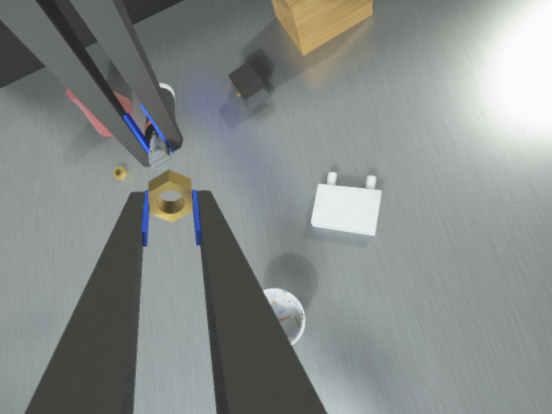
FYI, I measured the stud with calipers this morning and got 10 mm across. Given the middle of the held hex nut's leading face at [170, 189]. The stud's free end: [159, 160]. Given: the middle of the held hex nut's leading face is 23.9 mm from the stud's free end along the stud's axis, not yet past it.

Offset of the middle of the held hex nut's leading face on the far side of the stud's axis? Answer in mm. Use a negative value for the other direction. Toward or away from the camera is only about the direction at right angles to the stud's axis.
-0.3
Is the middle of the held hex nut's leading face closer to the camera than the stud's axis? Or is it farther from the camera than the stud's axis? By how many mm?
0.3 mm closer
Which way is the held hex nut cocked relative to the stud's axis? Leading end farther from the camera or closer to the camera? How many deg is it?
0.0°
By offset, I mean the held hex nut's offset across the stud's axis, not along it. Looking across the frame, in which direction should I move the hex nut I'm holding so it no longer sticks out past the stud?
To the left.
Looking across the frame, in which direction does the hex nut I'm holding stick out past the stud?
To the right.
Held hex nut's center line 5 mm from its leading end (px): [170, 197]
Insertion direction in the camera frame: [-0.03, -0.58, 0.82]
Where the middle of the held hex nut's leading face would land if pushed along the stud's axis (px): [170, 160]
